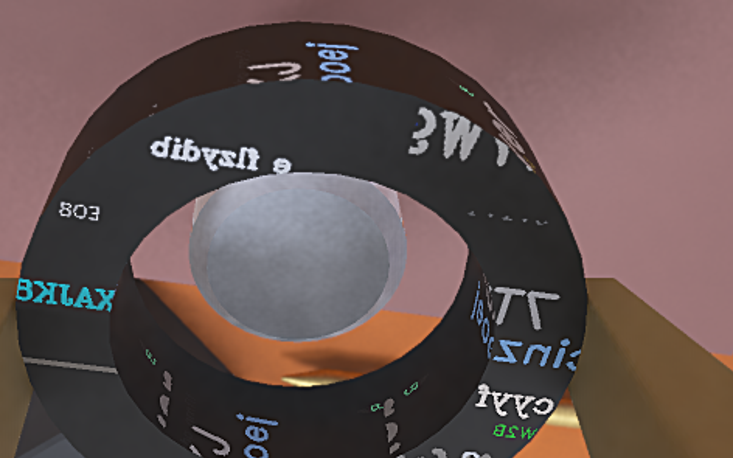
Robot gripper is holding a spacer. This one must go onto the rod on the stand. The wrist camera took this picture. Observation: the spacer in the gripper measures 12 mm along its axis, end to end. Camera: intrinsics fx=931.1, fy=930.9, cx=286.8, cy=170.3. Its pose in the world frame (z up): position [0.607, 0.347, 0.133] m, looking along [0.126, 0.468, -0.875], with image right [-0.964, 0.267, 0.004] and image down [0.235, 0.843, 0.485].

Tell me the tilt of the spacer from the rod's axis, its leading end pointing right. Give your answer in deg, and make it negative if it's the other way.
0
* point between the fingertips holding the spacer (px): [300, 315]
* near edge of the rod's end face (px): [296, 188]
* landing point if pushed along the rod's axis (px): [298, 234]
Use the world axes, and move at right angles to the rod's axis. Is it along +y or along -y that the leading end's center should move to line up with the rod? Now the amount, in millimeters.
+y, 3.8 mm
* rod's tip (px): [298, 267]
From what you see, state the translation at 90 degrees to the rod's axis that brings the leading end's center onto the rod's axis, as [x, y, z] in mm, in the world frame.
[1.1, 3.8, 0.0]
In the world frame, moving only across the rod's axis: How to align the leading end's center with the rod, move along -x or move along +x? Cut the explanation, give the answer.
+x
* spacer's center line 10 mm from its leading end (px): [301, 322]
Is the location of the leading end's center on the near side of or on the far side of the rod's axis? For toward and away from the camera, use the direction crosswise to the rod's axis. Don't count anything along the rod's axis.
near side
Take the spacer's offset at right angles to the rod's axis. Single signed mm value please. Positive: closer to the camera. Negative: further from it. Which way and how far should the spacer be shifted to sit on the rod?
-3.9
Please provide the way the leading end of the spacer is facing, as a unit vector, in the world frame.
[0.01, 0.00, -1.00]
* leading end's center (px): [299, 257]
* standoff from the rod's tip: 3.9 mm
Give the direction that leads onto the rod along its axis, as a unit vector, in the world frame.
[0.00, 0.00, -1.00]
